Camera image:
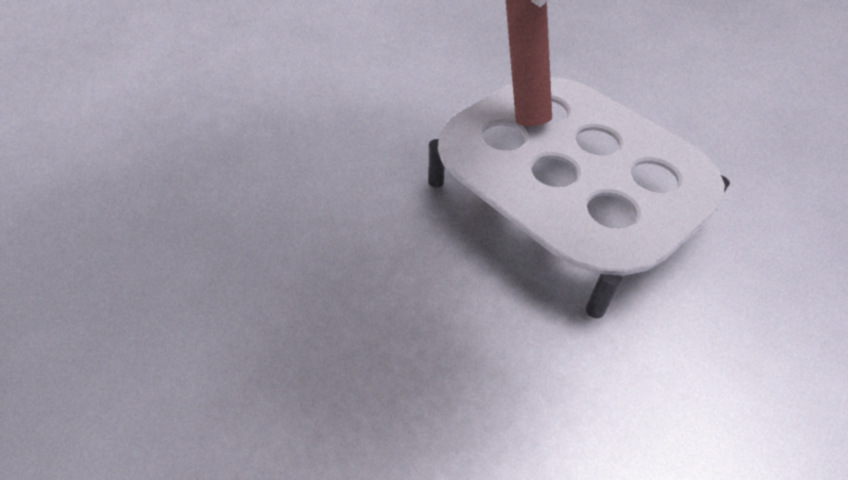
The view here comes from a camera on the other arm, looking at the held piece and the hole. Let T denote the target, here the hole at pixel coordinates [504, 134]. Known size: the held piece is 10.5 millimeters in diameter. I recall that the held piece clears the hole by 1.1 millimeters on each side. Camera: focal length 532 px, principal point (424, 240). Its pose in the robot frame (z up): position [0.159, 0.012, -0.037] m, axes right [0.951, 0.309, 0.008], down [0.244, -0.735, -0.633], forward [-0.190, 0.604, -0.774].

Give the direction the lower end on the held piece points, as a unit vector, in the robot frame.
[0.27, -0.26, -0.93]

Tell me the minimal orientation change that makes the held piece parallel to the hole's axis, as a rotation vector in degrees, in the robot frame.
[15, 16, 0]

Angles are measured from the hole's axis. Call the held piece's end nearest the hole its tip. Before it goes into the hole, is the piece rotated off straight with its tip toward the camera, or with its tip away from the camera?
It's rotated with its tip toward the camera.

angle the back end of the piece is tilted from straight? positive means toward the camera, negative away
-17°

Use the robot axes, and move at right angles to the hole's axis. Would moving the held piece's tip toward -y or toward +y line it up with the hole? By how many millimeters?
-y, 6.7 mm

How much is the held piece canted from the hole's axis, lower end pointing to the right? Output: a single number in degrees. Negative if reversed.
14

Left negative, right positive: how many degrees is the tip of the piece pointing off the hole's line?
14°

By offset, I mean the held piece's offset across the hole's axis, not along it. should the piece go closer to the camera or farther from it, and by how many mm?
closer to the camera, 6.1 mm

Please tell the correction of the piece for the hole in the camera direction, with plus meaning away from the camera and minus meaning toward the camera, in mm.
-6.1 mm

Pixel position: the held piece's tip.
(533, 119)

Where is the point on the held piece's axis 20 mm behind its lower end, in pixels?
(529, 48)

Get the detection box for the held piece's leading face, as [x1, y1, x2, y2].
[515, 113, 552, 126]

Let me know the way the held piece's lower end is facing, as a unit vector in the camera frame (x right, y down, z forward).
[0.17, 0.84, 0.51]

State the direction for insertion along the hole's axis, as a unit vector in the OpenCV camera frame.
[-0.01, 0.63, 0.77]

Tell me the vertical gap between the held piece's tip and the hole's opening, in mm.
2.1 mm

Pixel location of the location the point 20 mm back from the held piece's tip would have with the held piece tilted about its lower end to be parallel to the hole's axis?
(546, 57)

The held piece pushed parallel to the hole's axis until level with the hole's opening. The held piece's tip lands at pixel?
(532, 125)
